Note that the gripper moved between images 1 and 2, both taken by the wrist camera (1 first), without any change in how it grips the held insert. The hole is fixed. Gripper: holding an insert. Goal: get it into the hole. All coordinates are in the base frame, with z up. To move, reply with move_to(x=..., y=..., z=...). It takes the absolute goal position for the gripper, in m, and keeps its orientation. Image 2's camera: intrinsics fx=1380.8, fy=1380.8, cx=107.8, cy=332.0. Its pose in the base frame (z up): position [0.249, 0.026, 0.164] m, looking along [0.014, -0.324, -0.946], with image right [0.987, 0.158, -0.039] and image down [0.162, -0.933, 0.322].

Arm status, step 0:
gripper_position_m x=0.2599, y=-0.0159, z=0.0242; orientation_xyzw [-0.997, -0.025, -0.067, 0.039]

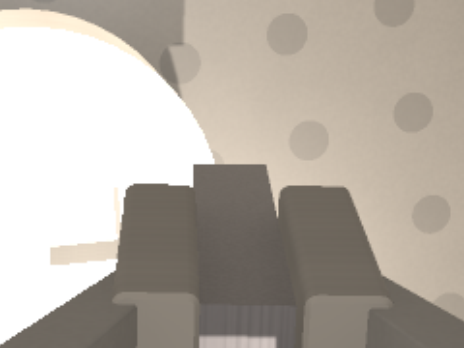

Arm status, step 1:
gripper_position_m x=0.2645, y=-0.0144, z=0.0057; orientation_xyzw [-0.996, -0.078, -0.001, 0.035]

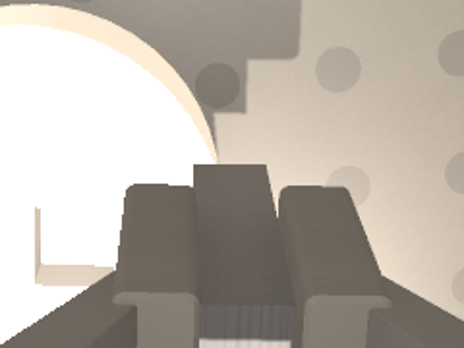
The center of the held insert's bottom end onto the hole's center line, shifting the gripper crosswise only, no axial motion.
move_to(x=0.2453, y=-0.0247, z=0.0057)
